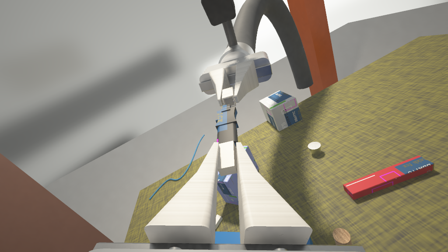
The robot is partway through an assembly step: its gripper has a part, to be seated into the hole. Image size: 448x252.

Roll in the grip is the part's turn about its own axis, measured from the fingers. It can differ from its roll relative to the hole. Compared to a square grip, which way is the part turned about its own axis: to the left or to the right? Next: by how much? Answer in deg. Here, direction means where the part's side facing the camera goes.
Unclear from this view: somewhere between 29 deg left and 3 deg right. A closer look or another angle would help.
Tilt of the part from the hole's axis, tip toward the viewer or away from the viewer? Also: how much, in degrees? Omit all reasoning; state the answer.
Toward, 5 deg
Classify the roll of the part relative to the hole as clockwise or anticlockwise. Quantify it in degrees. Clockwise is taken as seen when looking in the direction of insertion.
Unclear from this view: somewhere between 25 deg clockwise and 7 deg anticlockwise. A closer look or another angle would help.
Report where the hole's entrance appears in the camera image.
(229, 102)
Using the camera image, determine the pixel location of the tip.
(226, 108)
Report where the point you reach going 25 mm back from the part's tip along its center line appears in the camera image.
(227, 124)
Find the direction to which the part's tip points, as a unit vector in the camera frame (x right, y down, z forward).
[0.01, -0.60, 0.80]
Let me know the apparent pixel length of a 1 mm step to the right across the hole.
1.0
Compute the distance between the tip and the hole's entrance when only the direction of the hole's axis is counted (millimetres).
11.8 mm
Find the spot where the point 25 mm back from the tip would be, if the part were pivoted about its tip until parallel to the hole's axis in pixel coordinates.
(226, 122)
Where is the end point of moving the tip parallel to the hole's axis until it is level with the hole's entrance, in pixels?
(227, 102)
